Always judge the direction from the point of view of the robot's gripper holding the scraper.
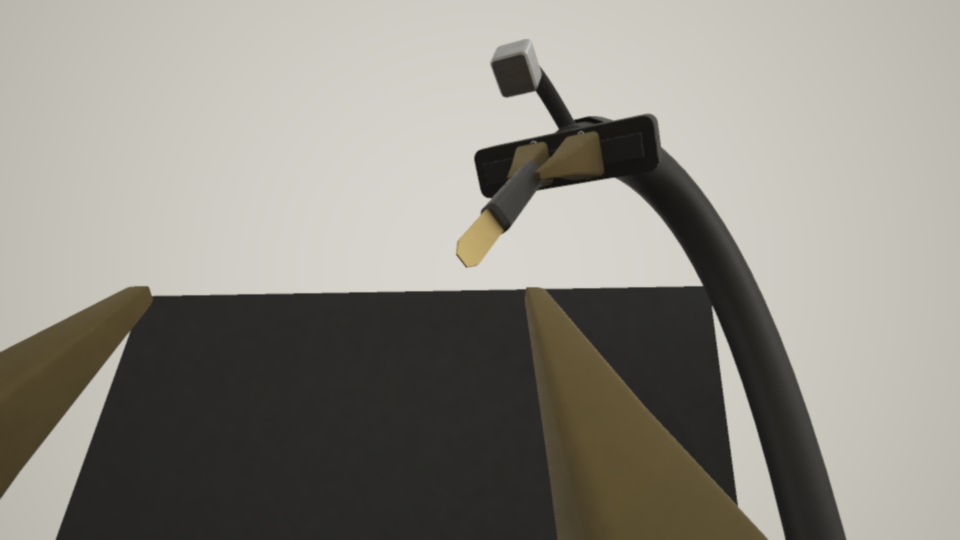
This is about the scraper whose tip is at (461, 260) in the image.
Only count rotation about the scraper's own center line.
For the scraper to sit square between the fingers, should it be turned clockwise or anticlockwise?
anticlockwise
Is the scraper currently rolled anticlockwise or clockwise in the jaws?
clockwise
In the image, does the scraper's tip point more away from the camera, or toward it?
toward
